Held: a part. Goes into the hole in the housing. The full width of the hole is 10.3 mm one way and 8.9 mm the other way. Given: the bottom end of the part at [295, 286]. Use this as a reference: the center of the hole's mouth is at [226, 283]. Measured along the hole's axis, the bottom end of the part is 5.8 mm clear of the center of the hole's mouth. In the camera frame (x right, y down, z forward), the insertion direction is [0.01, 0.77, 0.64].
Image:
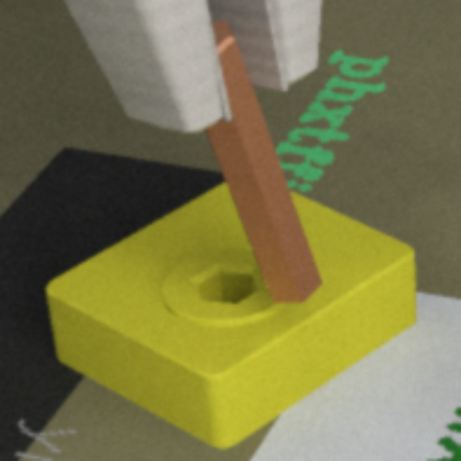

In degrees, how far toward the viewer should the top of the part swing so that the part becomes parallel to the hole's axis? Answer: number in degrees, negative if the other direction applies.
-9
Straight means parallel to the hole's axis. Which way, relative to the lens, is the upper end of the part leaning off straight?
Toward the lens
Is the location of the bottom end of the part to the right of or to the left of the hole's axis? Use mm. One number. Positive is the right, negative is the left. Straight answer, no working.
+11
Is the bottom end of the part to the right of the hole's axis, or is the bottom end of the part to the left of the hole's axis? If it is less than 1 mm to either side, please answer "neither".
right
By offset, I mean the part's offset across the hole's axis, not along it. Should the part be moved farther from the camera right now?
Yes
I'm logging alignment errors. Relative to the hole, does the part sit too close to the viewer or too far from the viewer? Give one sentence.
It sits too close to the viewer.
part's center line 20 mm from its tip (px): [259, 191]
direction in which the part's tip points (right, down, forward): [0.20, 0.62, 0.76]
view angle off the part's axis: 48 deg
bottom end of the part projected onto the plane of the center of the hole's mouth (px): [297, 317]
